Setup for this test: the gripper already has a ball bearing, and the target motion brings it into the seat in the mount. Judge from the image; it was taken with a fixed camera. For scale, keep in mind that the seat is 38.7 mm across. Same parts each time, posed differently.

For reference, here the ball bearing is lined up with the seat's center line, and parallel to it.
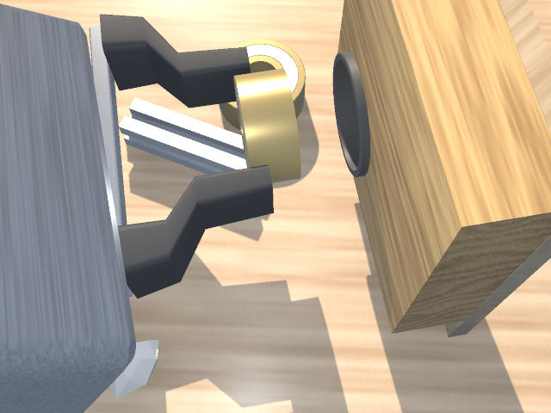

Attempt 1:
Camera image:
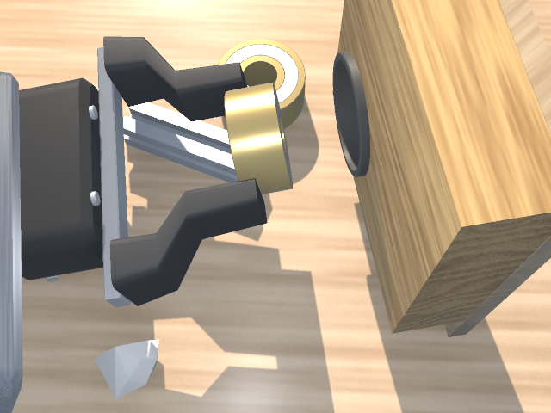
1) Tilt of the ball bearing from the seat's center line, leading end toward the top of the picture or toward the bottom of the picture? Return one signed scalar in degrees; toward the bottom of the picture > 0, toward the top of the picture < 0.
-2
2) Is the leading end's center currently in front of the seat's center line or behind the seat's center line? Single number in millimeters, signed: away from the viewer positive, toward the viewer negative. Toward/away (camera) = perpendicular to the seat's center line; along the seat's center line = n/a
+6
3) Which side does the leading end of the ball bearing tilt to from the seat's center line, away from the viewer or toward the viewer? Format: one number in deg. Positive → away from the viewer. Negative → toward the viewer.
-7
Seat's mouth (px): (346, 115)
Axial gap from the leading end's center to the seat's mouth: 22 mm

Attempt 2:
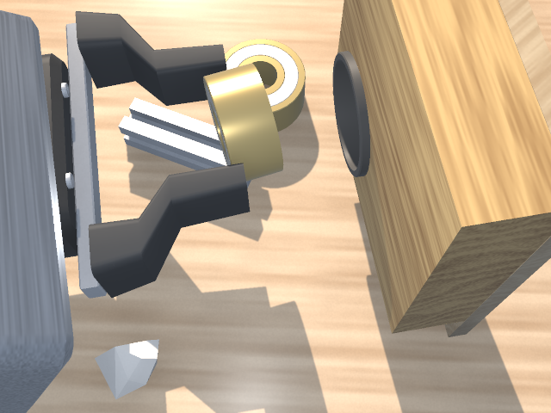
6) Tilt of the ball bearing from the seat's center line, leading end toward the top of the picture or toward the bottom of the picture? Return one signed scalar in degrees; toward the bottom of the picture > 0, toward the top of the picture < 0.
-7
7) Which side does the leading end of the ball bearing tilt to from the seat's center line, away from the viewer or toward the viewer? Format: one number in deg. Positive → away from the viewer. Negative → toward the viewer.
+3
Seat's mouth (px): (346, 115)
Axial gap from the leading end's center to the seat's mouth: 27 mm

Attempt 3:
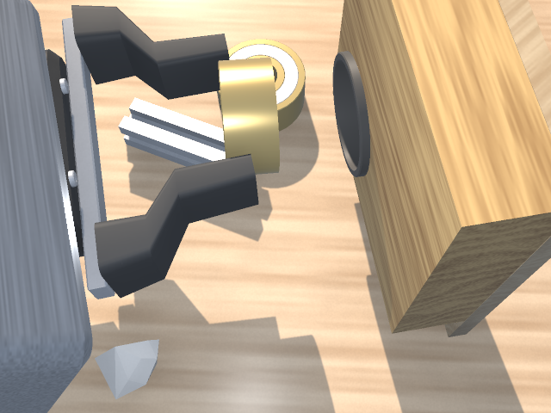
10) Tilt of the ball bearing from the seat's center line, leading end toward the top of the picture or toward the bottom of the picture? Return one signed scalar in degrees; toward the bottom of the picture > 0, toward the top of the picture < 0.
+4
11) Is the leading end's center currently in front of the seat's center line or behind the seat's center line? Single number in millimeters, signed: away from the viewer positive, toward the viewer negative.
-7
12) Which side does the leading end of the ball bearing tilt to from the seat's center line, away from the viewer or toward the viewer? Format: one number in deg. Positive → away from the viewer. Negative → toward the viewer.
-1
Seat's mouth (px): (346, 115)
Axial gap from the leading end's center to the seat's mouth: 25 mm

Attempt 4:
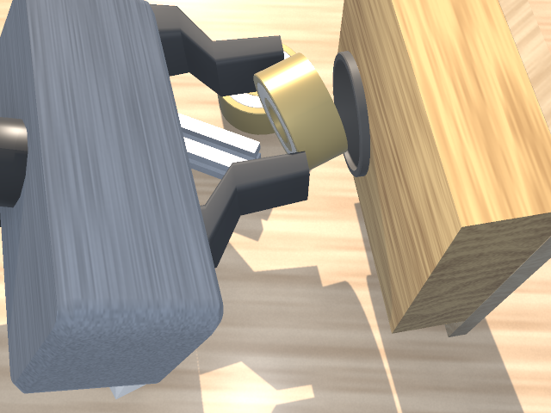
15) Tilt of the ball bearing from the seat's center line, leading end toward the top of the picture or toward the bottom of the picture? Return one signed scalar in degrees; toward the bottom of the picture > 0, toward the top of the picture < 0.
-18
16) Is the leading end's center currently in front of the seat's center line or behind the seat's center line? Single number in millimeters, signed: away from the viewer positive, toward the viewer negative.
+2
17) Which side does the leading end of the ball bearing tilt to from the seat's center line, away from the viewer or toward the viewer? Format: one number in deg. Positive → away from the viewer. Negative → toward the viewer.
+3
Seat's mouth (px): (346, 115)
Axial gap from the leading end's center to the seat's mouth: 8 mm

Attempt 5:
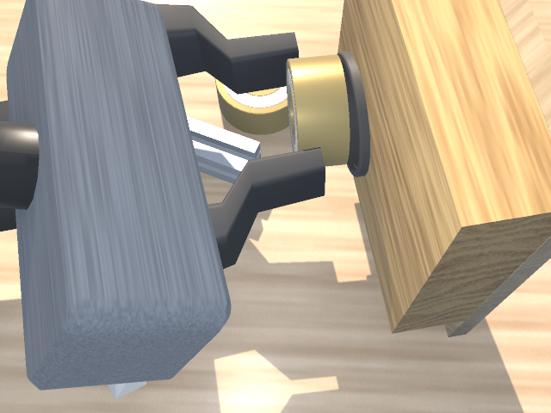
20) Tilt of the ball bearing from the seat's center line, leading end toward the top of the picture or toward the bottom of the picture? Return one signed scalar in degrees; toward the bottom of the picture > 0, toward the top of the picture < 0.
+3
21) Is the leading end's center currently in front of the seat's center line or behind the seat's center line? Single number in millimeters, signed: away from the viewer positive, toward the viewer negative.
+2
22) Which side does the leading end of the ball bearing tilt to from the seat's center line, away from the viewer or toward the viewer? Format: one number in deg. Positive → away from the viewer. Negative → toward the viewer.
-2
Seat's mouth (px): (346, 115)
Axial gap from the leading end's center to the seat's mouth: 1 mm

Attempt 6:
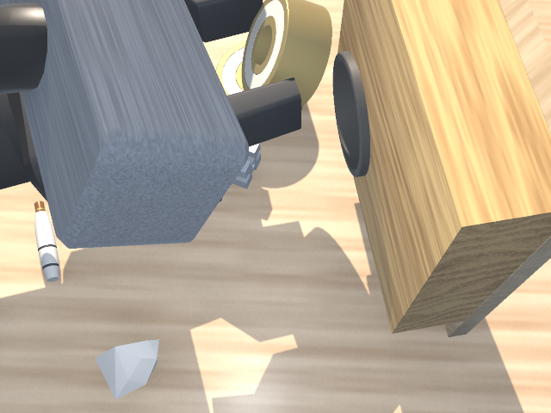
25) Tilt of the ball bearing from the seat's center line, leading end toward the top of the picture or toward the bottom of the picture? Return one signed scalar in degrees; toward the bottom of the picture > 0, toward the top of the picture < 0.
+21
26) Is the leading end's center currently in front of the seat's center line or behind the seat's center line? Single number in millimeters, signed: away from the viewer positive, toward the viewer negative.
+16
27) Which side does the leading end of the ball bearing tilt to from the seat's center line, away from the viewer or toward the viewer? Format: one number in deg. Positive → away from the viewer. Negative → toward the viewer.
+19
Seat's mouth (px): (346, 115)
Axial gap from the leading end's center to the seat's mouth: 9 mm

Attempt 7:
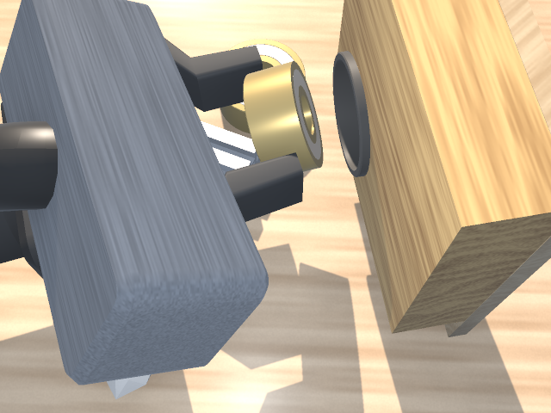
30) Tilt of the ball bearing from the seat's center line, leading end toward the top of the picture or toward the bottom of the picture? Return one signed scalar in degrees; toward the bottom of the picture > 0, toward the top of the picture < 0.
-6
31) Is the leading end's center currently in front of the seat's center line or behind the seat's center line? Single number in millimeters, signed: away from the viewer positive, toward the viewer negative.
+4
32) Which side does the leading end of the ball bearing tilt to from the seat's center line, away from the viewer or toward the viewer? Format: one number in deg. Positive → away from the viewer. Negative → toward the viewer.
-17
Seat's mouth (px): (346, 115)
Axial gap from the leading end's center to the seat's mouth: 13 mm
